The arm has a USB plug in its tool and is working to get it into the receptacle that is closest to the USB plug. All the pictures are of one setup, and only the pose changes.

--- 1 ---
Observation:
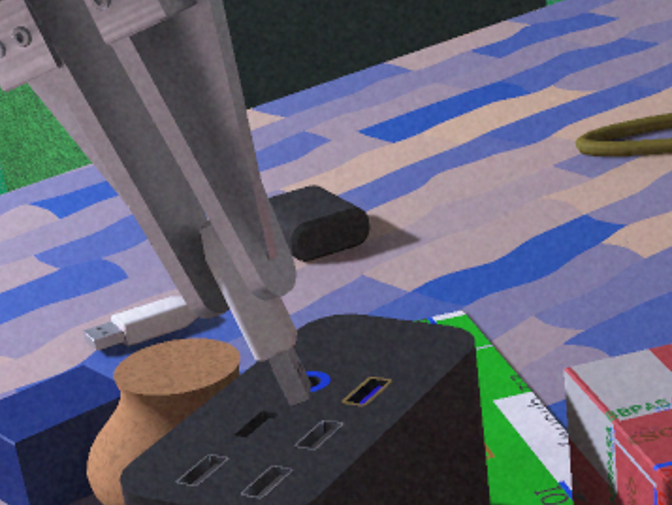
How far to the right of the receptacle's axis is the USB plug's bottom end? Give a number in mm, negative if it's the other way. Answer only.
-3

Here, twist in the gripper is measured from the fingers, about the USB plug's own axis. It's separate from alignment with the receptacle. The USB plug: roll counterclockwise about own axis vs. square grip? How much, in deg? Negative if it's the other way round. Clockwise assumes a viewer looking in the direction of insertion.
+32

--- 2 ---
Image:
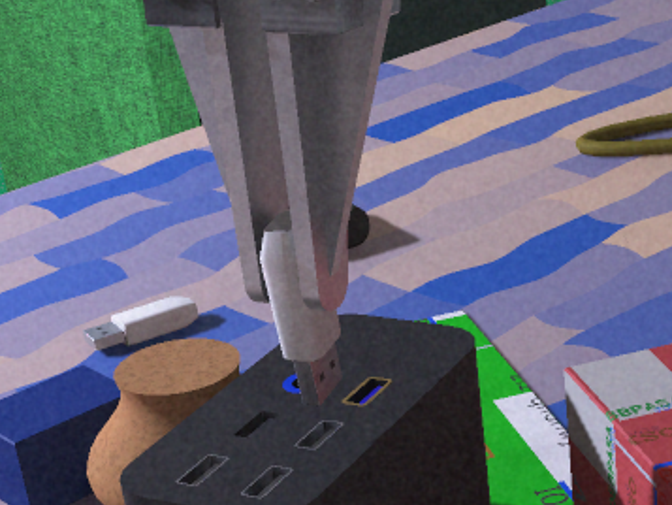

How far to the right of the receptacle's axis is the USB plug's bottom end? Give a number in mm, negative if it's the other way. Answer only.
+2

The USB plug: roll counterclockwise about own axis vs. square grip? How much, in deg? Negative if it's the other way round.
+4

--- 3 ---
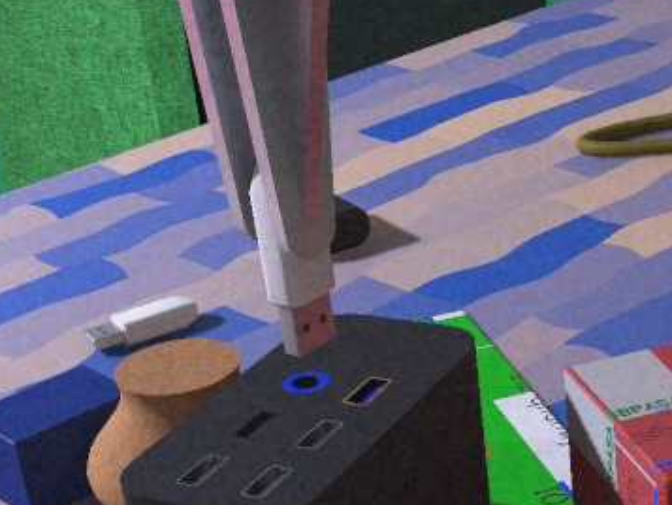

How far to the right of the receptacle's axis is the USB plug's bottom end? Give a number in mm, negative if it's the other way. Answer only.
+1

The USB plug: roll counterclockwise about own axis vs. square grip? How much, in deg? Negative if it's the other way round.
+12

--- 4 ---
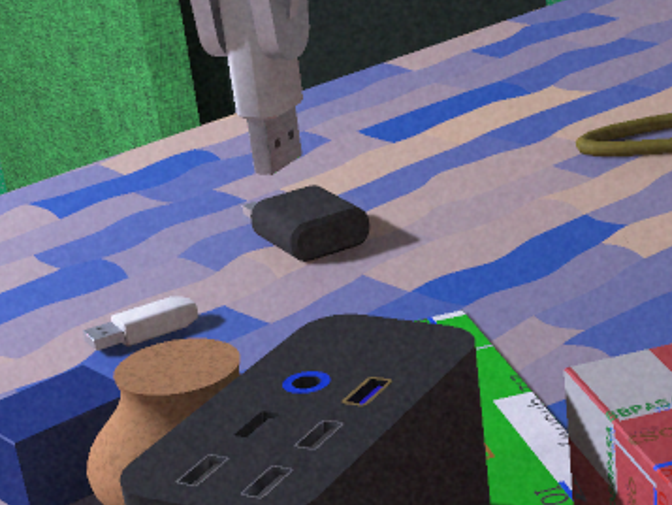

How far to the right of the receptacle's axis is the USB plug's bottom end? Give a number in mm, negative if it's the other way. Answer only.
0

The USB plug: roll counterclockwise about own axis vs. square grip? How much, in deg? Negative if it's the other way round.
0

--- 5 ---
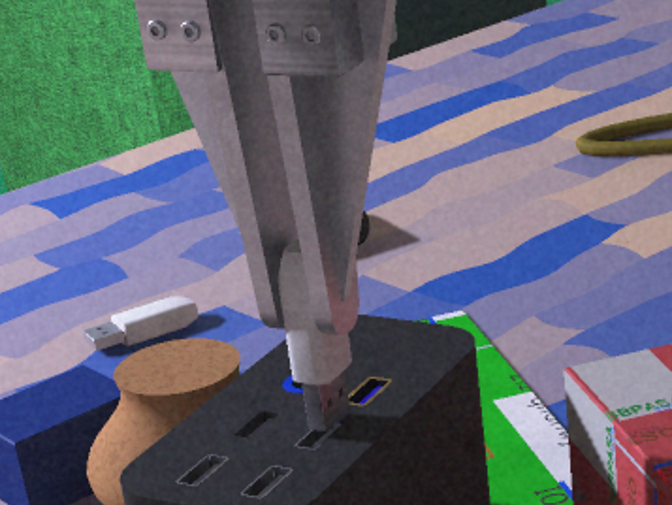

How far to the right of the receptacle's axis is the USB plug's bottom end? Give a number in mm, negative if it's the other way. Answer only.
+3

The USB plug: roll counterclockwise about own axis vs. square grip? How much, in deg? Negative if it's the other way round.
0

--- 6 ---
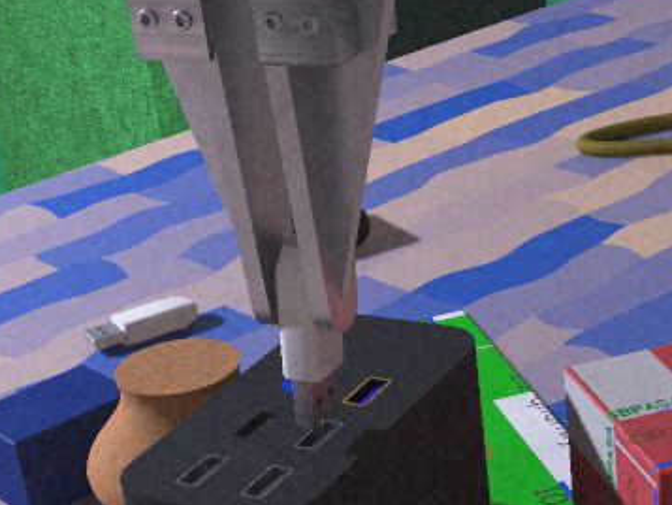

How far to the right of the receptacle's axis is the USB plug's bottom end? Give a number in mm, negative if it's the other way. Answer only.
0

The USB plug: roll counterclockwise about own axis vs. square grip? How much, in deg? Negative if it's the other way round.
0

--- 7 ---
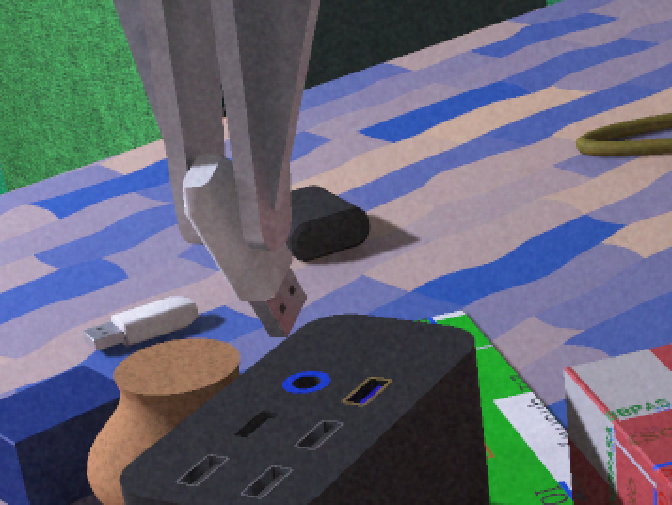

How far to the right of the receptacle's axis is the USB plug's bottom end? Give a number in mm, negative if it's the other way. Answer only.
-3

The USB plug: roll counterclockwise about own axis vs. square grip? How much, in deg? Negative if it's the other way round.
+1

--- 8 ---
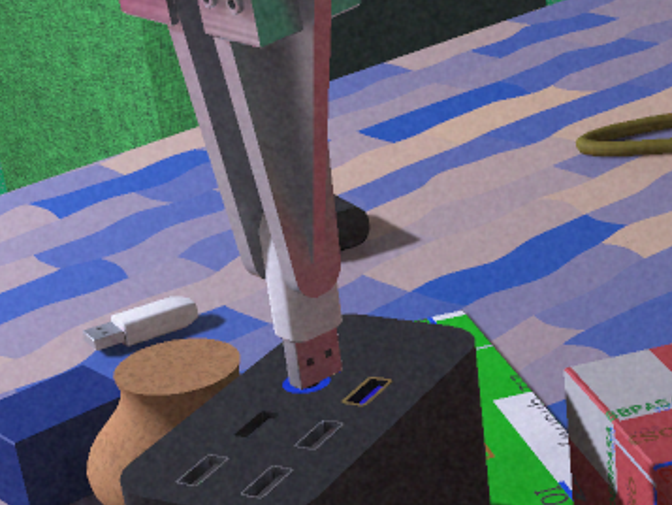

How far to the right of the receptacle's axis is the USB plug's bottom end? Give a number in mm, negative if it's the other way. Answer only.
+1

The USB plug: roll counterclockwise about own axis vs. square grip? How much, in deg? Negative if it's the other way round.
0
